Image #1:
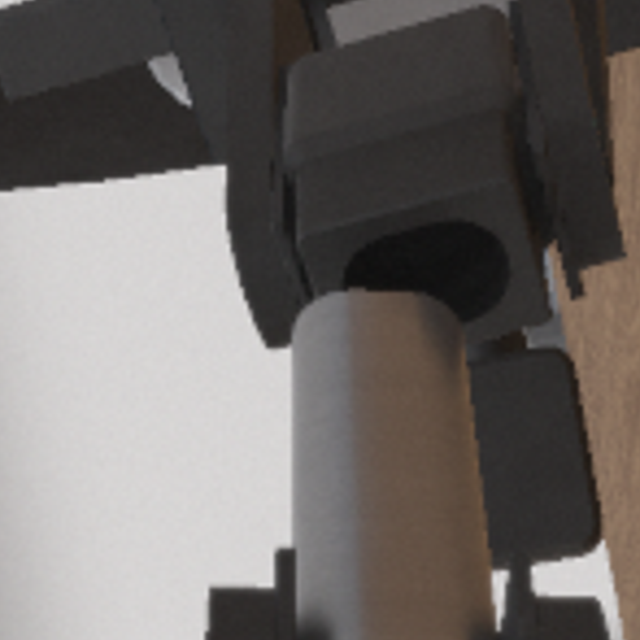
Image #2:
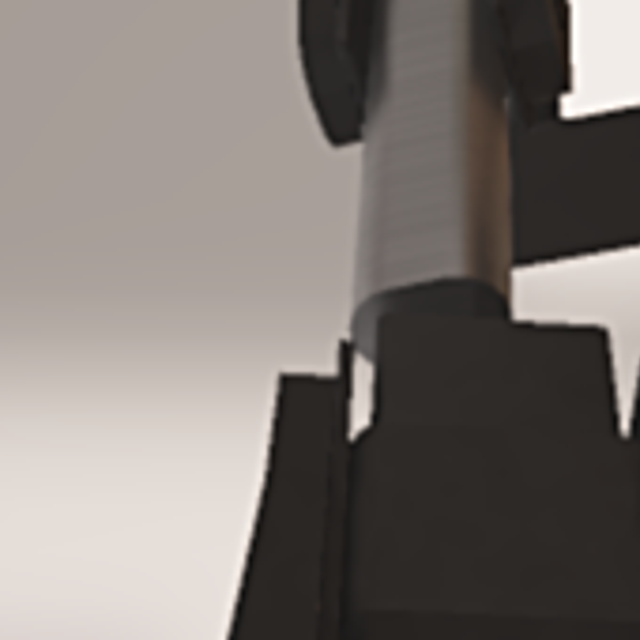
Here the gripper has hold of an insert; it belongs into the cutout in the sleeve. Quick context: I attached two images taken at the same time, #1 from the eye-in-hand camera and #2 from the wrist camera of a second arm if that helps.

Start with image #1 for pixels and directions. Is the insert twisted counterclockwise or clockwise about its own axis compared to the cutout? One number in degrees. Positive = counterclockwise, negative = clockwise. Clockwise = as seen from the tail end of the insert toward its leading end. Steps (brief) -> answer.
Across its leading end, its midline runs from [292, 339] to [462, 345]
Matched to the cutout, that would run from [296, 363] to [459, 320]
So it's rolled about 20° clockwise
Answer: -20
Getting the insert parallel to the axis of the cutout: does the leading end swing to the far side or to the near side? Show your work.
If it were straight, the insert would be seen about 30° from end-on
It's seen about 32° from end-on
Its tail end leans 32 - 30 = 2° to the far side, so its leading end points to the near side
Answer: Far side
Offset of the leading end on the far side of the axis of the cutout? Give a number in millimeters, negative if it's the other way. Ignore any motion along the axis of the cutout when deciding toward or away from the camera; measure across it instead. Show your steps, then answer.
Leading end at [377, 342], cutout at [426, 280]
Gap along the axis ≈ 6.3 mm
Pushed straight in, it lands at [376, 306]
Its miss has a component of 23.9 px to the far side
Scale that way ≈ 10.17 px/mm
Offset = 23.9 / 10.17 = 2.4 mm
Answer: +2.4
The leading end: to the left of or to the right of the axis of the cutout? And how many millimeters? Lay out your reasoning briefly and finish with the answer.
Leading end at [377, 342], cutout at [426, 280]
Gap along the axis ≈ 6.3 mm
Pushed straight in, it lands at [376, 306]
Its miss has a component of 50.5 px left
Scale that way ≈ 11.46 px/mm
Offset = 50.5 / 11.46 = 4.4 mm
Answer: Left, 4.4 mm
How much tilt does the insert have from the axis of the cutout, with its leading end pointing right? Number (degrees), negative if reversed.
-1
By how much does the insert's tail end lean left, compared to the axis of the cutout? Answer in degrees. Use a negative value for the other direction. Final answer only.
-1
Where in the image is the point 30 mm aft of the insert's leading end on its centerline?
[390, 558]
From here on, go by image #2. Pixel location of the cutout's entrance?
[486, 385]
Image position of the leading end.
[431, 326]
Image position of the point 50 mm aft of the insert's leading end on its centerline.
[438, 32]
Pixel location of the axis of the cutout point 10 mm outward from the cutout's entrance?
[484, 315]
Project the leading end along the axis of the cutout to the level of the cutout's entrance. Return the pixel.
[431, 371]
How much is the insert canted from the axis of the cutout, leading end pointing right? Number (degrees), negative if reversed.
-1
